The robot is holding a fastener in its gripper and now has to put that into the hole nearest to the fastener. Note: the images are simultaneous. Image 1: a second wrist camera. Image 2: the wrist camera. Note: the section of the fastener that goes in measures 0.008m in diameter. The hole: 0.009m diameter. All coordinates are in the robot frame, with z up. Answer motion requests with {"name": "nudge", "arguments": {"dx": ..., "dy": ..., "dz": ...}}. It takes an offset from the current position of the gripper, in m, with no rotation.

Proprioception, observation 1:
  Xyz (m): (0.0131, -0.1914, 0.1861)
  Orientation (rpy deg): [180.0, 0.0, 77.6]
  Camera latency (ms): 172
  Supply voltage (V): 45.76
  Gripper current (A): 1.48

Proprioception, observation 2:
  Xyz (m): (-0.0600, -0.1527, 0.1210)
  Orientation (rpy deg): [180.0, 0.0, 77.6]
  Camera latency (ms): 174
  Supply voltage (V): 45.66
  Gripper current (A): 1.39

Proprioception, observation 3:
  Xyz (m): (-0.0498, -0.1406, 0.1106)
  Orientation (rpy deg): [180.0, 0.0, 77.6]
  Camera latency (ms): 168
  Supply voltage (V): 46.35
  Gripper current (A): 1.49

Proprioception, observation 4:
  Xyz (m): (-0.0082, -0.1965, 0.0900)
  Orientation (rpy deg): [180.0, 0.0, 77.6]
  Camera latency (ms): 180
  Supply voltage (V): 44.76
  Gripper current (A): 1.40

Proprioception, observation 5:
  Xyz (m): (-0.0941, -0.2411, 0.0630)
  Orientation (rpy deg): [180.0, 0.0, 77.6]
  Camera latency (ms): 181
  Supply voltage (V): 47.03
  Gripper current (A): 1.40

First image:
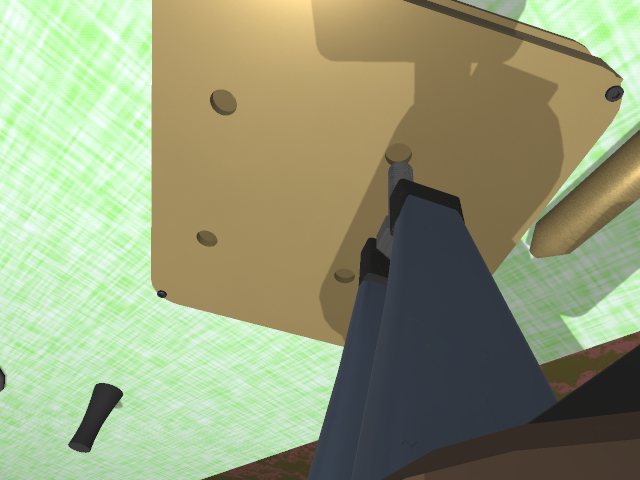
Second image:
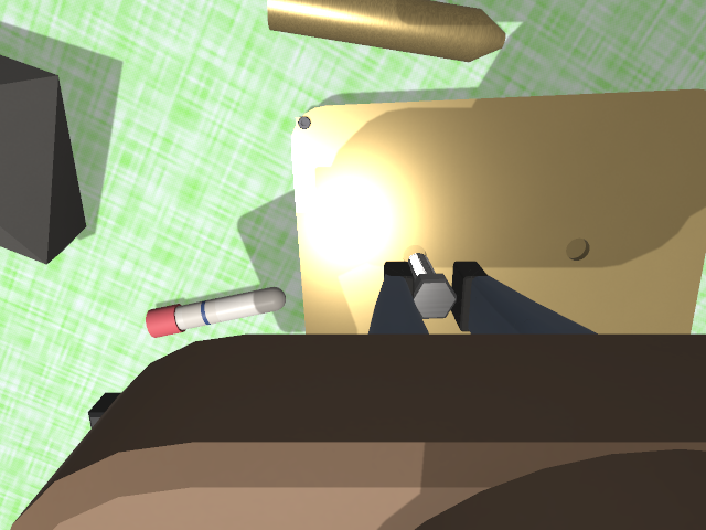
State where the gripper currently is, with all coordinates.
(-0.0941, -0.2411, 0.0630)
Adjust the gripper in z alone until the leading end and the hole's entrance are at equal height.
{"name": "nudge", "arguments": {"dx": 0.0000, "dy": 0.0000, "dz": -0.0101}}
